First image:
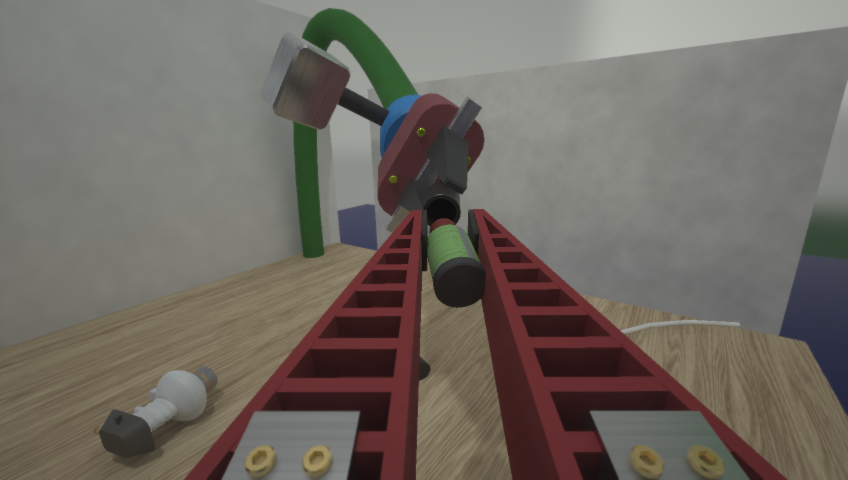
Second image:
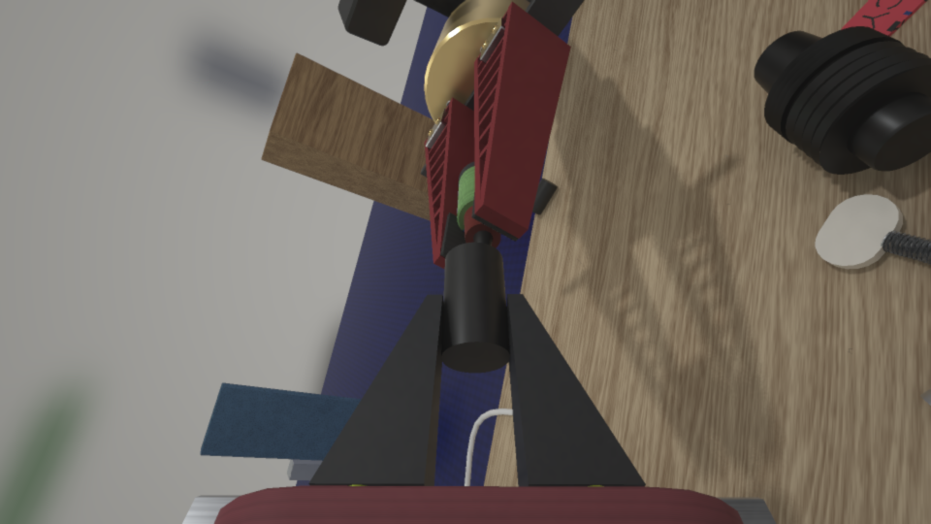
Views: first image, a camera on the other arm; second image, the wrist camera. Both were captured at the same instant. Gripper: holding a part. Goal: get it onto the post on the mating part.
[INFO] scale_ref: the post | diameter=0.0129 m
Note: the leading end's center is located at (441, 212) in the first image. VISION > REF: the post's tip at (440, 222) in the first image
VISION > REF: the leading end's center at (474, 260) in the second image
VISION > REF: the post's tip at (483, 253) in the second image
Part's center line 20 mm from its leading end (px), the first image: (442, 201)
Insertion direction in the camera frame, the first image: [0.11, 0.46, -0.88]
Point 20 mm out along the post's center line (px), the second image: (485, 297)
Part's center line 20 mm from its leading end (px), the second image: (475, 318)
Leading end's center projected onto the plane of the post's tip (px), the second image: (473, 251)
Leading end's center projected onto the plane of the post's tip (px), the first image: (443, 217)
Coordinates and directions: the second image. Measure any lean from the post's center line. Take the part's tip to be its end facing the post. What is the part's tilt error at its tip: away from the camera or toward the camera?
The tip is off by 13° toward the camera.
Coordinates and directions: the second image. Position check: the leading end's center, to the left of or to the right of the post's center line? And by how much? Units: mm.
3.0 mm left
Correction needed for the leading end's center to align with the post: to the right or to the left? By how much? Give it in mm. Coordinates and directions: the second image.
3.0 mm right
